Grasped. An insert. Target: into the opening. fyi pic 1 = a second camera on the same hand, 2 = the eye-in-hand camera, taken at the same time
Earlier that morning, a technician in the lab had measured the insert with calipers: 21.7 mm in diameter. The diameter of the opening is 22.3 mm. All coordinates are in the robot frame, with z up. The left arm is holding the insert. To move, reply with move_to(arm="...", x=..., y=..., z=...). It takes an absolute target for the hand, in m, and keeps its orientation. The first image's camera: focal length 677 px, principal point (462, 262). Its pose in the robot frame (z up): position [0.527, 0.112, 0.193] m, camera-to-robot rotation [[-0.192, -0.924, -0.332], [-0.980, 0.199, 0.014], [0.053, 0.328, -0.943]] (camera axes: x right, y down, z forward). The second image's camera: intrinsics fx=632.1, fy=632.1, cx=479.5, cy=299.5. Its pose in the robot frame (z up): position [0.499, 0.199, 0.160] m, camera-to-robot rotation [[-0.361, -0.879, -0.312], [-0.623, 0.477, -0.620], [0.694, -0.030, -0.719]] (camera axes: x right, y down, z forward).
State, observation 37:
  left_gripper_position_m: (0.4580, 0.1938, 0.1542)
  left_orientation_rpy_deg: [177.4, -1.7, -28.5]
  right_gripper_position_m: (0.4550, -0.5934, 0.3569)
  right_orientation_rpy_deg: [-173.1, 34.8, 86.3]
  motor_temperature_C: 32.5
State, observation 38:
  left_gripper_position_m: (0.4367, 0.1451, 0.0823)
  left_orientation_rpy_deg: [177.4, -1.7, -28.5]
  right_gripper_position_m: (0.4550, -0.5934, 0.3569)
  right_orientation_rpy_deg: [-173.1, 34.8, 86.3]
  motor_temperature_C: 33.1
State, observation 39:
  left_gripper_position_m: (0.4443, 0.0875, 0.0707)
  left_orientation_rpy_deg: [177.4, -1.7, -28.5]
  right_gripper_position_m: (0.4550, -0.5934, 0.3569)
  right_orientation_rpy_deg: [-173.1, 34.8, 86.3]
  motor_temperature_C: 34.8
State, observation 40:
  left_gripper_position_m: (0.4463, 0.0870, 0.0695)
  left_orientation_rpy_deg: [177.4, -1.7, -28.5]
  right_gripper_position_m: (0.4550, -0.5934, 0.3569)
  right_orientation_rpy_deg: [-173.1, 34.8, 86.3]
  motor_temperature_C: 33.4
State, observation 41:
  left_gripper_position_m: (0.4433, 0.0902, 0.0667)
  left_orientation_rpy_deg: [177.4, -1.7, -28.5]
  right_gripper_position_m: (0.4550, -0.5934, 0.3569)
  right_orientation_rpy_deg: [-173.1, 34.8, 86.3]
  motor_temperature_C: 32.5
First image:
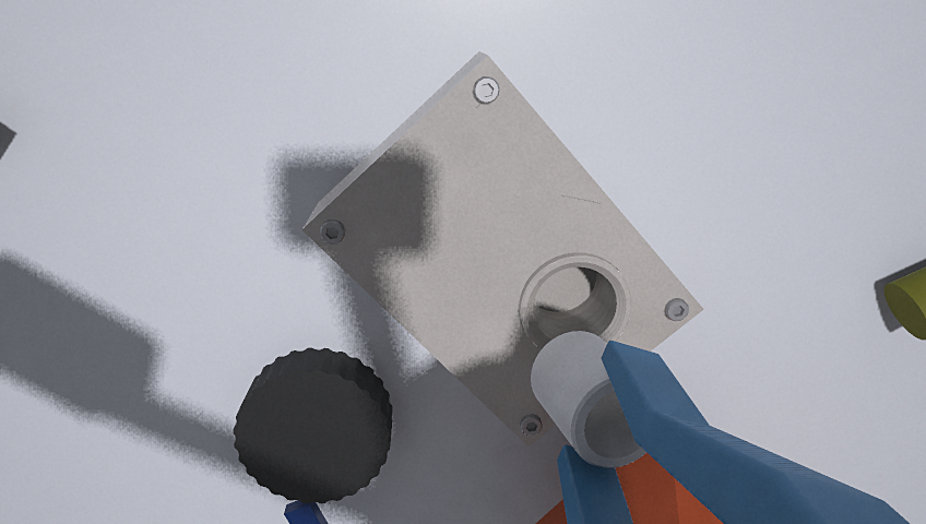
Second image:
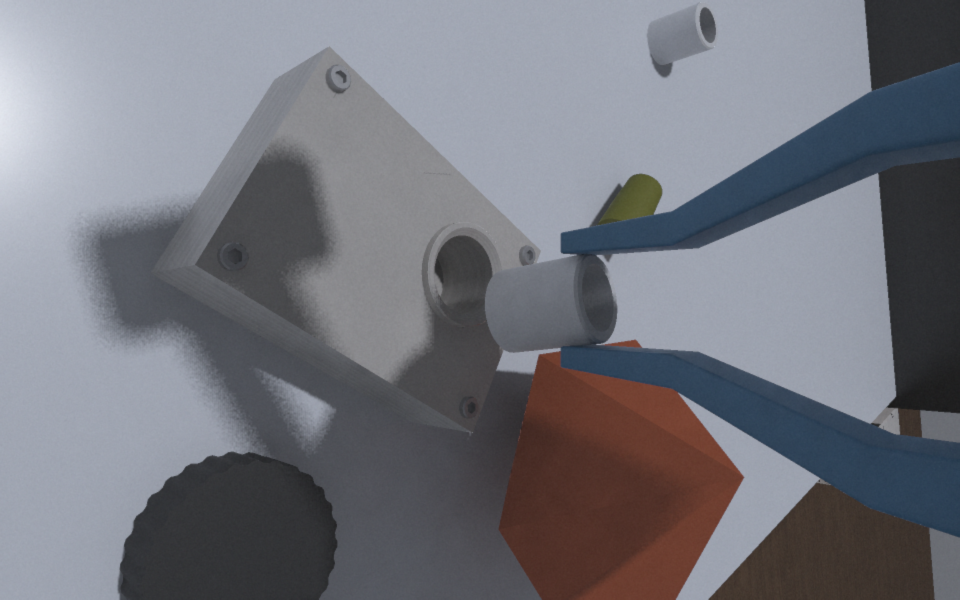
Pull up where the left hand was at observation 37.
(0.4580, 0.1938, 0.1542)

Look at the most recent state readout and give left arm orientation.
[177.4, -1.7, -28.5]

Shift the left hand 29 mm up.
move_to(arm="left", x=0.4433, y=0.0902, z=0.0957)
